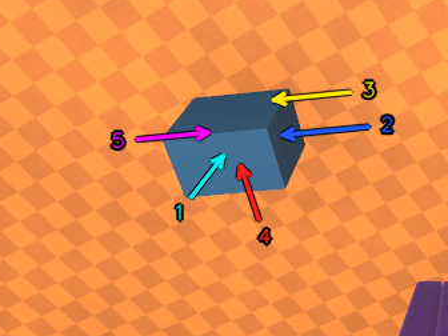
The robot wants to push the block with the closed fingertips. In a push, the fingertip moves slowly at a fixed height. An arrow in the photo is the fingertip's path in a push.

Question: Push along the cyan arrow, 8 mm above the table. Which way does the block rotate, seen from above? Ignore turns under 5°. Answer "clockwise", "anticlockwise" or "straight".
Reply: clockwise
